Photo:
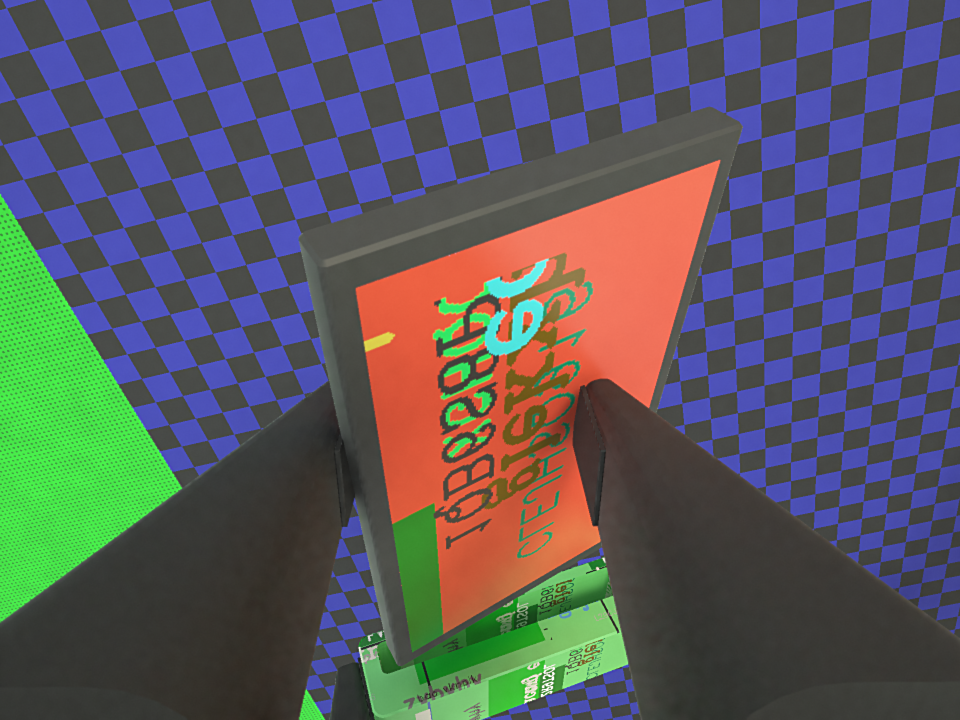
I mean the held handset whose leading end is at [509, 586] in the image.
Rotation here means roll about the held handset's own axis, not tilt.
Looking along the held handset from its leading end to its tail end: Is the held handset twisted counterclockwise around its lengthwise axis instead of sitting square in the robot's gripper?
no
